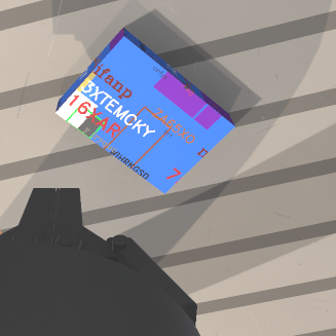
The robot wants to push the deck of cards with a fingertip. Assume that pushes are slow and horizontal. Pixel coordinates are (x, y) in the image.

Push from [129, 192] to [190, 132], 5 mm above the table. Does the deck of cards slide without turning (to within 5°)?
No.
